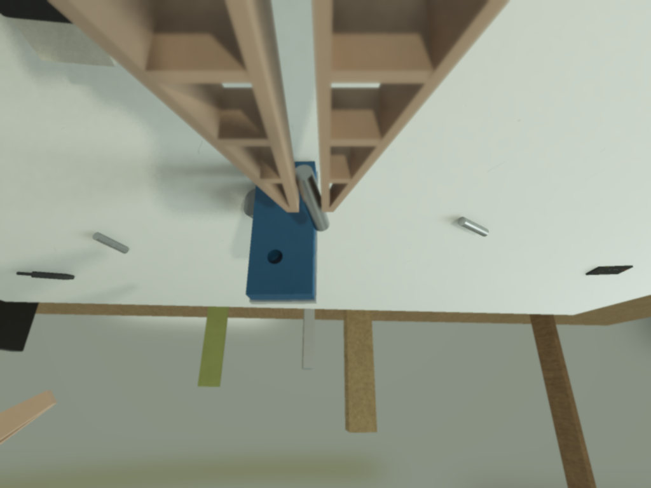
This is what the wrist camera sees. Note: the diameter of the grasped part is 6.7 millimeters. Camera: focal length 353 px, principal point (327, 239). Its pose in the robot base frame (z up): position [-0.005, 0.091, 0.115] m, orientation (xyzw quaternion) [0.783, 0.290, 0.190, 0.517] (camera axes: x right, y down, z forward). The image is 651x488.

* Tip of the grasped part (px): (321, 224)
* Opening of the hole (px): (274, 256)
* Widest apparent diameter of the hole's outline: 16 px
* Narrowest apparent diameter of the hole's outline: 14 px
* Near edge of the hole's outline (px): (276, 263)
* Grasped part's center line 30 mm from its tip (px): (303, 175)
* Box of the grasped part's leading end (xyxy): [313, 217, 329, 231]
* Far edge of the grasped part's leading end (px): (319, 218)
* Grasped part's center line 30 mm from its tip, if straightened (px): (316, 184)
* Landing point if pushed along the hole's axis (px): (325, 251)

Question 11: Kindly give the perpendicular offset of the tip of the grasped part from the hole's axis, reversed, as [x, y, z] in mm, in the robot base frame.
[-17.7, -16.5, 2.5]

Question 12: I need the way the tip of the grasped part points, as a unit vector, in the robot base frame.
[0.77, -0.62, 0.13]

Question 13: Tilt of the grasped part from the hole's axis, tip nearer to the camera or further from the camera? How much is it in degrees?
Nearer, 9.9°

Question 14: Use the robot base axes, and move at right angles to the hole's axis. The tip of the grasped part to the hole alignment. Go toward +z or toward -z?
+z

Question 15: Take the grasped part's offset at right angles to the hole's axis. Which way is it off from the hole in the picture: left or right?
Right

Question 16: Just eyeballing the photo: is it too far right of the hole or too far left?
It's too far right.

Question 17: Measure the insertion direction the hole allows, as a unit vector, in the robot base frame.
[0.68, -0.73, 0.00]
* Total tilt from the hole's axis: 11.3°
